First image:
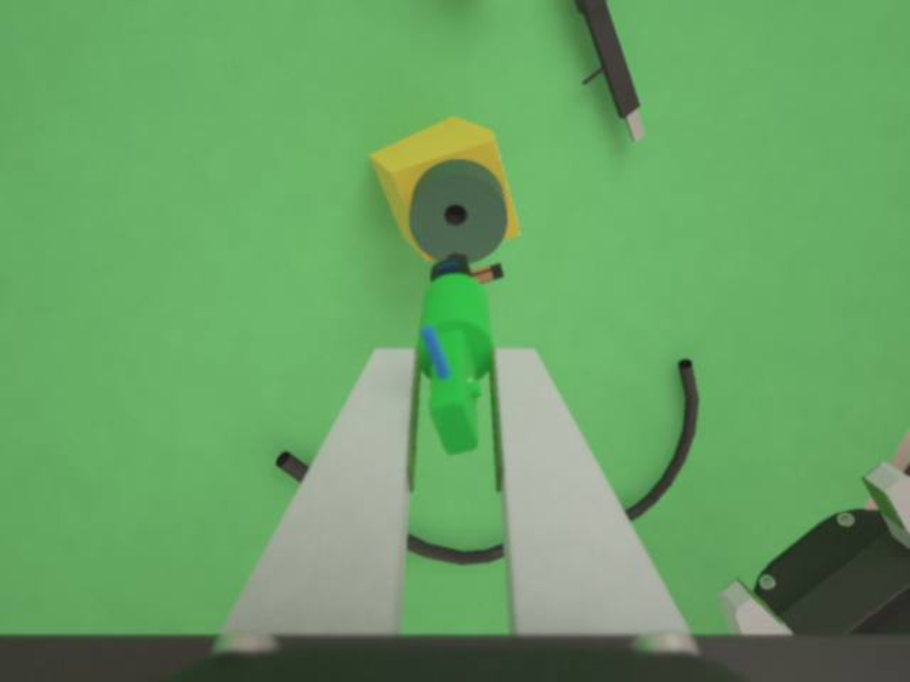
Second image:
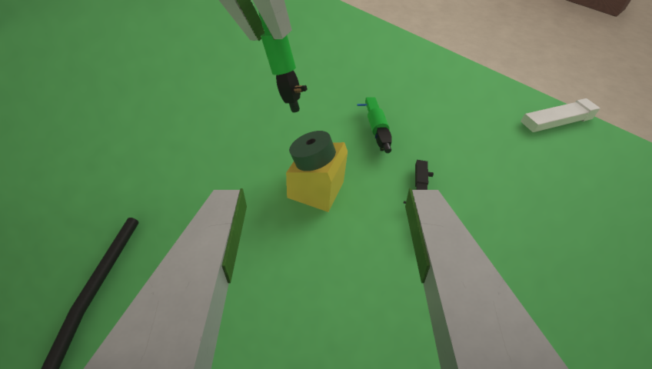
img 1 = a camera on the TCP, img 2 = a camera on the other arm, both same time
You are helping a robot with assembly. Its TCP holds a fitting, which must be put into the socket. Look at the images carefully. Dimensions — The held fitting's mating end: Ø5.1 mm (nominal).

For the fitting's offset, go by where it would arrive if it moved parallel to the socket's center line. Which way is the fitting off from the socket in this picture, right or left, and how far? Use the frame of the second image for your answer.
Left, 1 mm

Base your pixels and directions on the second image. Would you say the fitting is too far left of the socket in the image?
Yes

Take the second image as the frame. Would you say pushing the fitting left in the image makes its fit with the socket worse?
Yes

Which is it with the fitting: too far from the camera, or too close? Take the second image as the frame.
Too close to the camera, 1 mm.

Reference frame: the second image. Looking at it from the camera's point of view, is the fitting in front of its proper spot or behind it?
front

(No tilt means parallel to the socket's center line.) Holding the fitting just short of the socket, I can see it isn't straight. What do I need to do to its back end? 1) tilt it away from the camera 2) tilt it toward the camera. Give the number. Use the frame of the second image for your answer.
2

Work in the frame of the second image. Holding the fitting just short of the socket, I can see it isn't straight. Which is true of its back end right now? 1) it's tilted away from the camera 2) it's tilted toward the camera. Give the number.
1

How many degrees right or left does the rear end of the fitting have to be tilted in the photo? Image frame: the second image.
7° left.

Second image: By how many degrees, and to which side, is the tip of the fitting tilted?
7° to the left
